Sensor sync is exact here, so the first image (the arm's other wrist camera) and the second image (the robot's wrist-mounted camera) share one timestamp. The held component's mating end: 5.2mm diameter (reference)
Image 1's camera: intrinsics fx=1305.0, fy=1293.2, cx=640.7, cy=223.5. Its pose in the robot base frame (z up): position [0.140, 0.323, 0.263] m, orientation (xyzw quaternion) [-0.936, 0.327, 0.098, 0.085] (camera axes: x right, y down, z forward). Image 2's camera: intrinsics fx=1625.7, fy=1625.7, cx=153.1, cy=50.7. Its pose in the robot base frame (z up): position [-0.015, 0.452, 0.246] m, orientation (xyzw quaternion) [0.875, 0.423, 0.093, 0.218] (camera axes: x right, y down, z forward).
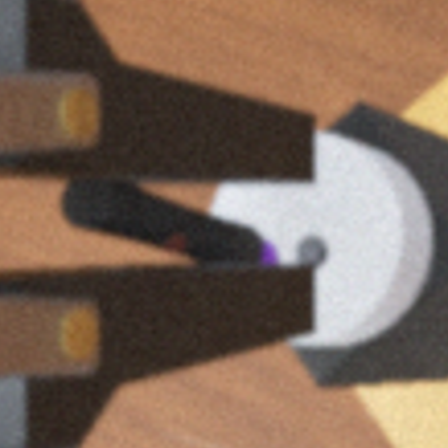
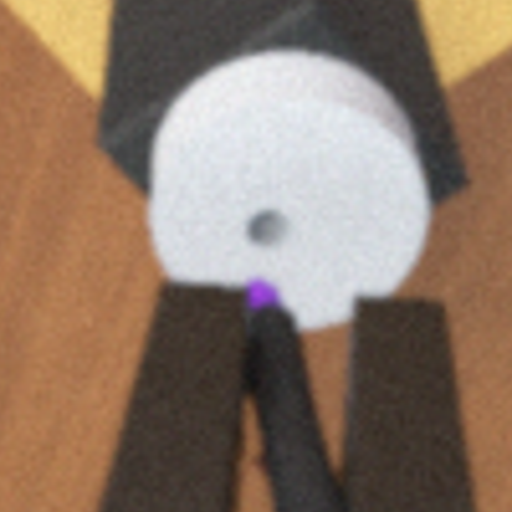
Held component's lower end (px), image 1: (270, 259)
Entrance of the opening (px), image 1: (311, 252)
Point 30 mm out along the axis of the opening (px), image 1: (198, 235)
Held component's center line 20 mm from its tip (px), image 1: (190, 233)
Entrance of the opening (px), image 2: (268, 229)
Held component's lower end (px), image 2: (256, 286)
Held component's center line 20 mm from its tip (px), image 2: (283, 402)
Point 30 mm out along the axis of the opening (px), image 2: (280, 394)
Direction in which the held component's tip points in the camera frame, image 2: [-0.08, -0.45, 0.89]
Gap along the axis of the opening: 11.6 mm
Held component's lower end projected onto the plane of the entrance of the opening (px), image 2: (252, 228)
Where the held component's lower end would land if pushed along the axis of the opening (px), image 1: (310, 265)
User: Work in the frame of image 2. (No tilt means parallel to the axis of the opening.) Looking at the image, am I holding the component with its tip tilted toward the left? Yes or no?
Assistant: Yes
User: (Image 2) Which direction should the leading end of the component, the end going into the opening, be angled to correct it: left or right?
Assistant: right
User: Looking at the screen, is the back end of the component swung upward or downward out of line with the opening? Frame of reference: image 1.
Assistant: upward
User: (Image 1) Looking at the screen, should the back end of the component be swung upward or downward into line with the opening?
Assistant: downward
